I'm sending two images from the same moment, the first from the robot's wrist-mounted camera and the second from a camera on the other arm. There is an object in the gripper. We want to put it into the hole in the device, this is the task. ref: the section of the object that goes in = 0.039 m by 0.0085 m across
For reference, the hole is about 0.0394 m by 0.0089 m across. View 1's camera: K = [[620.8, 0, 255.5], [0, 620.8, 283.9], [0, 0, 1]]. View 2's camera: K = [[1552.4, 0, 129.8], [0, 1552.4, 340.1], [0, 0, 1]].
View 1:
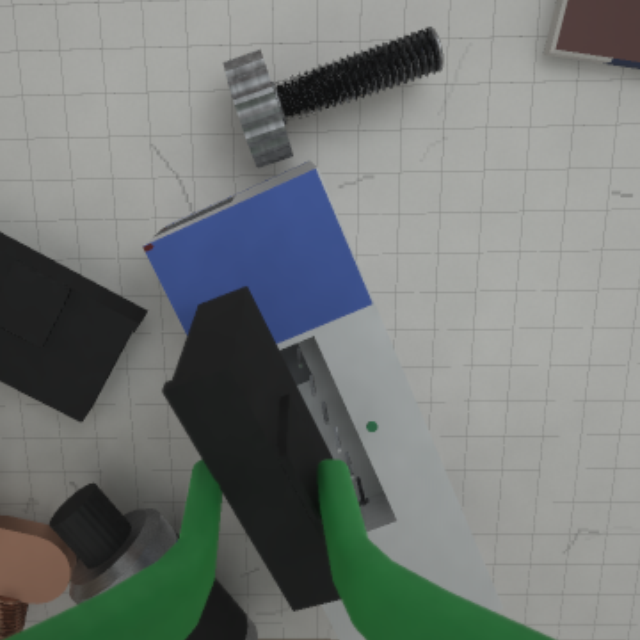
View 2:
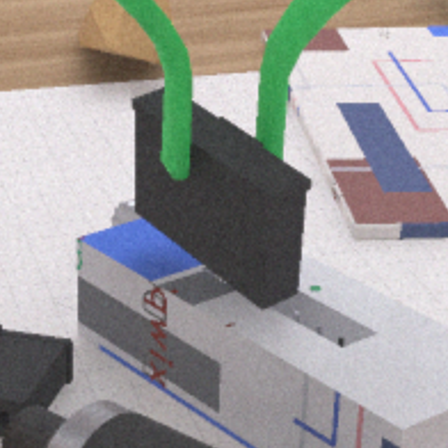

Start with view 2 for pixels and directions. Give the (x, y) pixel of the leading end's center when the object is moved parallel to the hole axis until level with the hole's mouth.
(212, 278)
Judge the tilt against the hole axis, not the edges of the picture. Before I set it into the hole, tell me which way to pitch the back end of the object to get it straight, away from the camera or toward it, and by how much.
Away from the camera by 10°
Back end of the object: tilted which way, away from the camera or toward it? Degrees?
Toward the camera, 10°
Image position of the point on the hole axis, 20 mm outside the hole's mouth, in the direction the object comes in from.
(291, 200)
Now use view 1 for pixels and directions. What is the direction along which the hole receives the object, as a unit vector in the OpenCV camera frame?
[0.03, -0.24, 0.97]
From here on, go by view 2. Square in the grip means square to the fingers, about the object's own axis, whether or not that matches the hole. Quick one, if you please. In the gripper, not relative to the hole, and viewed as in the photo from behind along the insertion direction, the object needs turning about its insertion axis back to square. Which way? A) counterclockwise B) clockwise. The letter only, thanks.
B
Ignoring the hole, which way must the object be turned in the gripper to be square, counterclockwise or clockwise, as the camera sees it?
It must be turned clockwise in the gripper.
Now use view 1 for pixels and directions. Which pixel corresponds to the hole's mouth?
(334, 440)
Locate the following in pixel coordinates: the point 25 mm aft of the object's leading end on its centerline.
(264, 500)
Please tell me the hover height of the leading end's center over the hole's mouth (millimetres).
5 mm
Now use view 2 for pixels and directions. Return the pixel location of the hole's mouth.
(286, 299)
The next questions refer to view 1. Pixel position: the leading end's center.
(273, 391)
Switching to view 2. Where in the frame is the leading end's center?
(213, 252)
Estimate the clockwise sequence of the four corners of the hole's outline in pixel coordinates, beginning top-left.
(200, 268), (236, 257), (378, 333), (341, 347)
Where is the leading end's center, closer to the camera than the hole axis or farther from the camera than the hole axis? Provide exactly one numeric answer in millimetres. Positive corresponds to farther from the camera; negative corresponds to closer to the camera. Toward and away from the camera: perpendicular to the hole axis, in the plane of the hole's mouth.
8
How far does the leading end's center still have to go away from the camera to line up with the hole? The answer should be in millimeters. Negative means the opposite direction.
-8
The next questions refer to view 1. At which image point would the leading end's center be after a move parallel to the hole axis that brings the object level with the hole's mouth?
(273, 379)
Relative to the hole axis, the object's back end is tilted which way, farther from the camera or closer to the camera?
Farther
